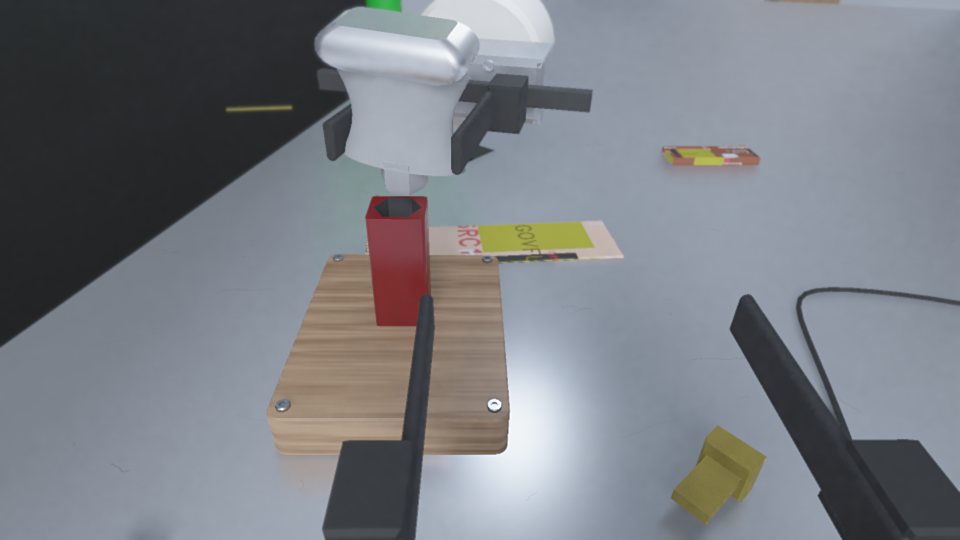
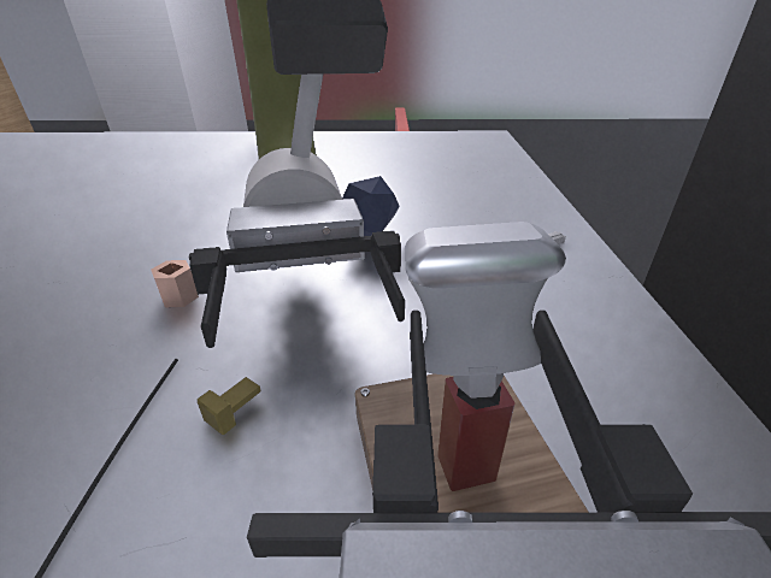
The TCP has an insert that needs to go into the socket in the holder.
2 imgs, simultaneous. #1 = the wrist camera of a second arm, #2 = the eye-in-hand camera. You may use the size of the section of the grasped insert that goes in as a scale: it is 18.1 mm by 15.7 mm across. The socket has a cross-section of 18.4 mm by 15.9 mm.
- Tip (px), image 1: (404, 184)
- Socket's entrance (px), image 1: (397, 207)
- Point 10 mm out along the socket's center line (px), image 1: (395, 182)
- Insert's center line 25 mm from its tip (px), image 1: (402, 123)
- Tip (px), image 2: (478, 385)
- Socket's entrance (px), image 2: (479, 391)
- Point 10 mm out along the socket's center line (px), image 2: (482, 372)
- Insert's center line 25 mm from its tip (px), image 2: (479, 327)
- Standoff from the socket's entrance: 7.5 mm
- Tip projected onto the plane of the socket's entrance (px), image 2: (476, 399)
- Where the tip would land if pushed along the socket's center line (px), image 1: (405, 202)
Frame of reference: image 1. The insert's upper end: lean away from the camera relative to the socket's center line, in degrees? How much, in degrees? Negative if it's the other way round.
-10
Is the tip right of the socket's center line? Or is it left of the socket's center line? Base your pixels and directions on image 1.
Right
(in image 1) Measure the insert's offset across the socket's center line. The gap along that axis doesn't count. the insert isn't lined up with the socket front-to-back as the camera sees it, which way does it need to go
forward, toward the camera
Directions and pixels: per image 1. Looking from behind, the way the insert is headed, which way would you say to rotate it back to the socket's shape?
Counterclockwise.
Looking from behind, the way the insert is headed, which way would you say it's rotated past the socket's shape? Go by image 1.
Clockwise.
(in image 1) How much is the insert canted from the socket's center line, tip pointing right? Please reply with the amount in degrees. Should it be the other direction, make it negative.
-1
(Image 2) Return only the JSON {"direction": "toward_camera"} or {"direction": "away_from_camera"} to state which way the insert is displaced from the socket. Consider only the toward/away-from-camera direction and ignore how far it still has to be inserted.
{"direction": "toward_camera"}
